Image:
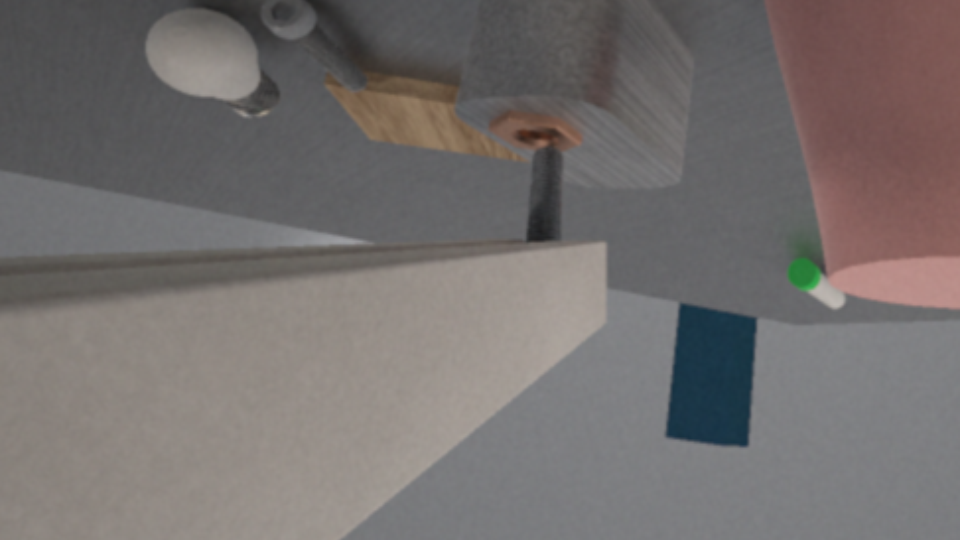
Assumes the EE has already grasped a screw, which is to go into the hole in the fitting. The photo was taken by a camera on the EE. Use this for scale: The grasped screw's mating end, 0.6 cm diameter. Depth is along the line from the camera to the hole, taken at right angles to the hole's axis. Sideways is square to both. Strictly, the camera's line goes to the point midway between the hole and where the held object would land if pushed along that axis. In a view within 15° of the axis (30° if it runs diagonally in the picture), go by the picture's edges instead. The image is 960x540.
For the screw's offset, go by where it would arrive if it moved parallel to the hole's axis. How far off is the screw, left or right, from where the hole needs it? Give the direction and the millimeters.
3.0 mm right

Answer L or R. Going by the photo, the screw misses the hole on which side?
R

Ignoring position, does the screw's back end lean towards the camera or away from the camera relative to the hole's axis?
towards

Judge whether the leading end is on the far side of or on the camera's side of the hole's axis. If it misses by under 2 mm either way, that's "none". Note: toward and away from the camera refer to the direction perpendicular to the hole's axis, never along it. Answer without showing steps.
far side

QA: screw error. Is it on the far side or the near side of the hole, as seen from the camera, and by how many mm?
Far side, 4.8 mm

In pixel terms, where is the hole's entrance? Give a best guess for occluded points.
[535, 138]

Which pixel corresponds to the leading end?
[548, 156]

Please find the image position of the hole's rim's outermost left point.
[516, 135]

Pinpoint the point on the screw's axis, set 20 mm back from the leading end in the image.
[544, 231]

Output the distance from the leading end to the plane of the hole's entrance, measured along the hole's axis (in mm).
1.5 mm

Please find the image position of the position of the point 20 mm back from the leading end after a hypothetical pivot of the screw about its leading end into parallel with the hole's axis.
[530, 255]

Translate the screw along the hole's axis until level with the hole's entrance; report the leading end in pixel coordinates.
[549, 149]

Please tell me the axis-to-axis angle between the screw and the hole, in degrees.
31.1°
